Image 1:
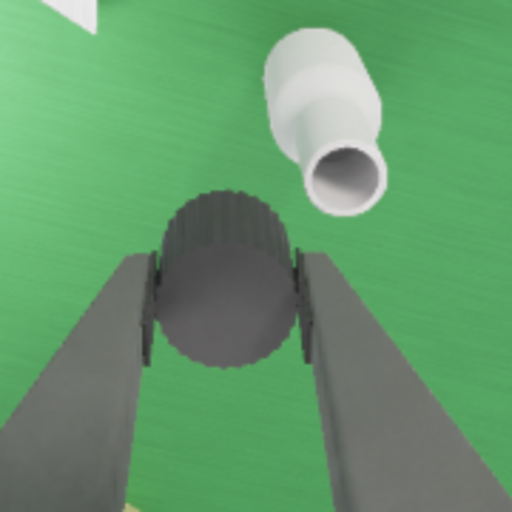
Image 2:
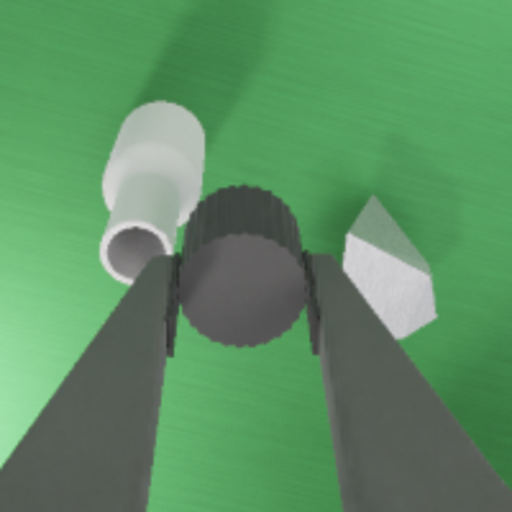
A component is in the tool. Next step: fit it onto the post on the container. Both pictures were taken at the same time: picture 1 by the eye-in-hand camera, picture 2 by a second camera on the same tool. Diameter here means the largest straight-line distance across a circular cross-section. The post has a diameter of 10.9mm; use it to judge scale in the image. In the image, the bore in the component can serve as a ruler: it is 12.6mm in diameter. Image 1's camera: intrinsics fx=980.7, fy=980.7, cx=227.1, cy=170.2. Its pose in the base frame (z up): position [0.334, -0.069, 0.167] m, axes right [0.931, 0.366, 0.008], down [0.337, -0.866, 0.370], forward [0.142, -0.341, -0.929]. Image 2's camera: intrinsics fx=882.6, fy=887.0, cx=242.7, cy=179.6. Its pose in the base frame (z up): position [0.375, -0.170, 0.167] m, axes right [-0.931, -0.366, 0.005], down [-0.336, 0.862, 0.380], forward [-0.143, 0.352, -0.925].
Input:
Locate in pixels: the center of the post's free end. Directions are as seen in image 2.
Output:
[136, 253]
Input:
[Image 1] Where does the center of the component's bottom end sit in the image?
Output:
[225, 248]
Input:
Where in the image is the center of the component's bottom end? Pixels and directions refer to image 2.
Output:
[241, 237]
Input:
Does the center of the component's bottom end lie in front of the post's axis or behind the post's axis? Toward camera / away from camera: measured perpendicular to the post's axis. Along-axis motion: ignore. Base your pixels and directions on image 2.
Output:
in front
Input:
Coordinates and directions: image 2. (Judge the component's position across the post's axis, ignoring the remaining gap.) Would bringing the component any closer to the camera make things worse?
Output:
Yes
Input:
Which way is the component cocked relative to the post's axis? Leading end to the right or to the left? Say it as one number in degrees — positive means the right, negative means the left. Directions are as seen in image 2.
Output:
0
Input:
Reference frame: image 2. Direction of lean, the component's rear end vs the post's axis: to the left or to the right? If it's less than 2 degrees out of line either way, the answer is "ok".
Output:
ok
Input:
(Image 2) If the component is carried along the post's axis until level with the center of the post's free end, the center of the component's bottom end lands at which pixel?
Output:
[241, 215]
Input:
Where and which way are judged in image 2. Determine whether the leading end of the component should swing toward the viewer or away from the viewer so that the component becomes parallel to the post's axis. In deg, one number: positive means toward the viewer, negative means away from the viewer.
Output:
0
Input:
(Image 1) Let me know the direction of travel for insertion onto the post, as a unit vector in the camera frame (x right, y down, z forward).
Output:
[-0.01, -0.37, 0.93]
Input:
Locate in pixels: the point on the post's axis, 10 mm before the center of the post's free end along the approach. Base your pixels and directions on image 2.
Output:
[128, 286]
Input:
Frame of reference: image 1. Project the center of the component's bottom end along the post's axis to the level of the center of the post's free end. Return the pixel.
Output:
[225, 223]
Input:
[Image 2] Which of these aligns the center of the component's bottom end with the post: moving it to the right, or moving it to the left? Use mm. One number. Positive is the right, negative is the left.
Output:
-15
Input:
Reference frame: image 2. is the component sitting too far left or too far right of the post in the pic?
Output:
too far right
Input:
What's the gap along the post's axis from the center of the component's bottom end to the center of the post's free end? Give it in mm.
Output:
8 mm
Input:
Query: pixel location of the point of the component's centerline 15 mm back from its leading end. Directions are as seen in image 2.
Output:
[242, 292]
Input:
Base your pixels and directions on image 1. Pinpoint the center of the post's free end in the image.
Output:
[345, 179]
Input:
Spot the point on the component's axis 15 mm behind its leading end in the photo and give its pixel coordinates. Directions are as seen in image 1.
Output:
[226, 307]
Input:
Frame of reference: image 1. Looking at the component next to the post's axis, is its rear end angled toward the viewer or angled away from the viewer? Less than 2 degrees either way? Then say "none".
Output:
none
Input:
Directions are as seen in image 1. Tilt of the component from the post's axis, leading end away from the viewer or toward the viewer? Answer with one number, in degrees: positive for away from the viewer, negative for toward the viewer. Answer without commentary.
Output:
0
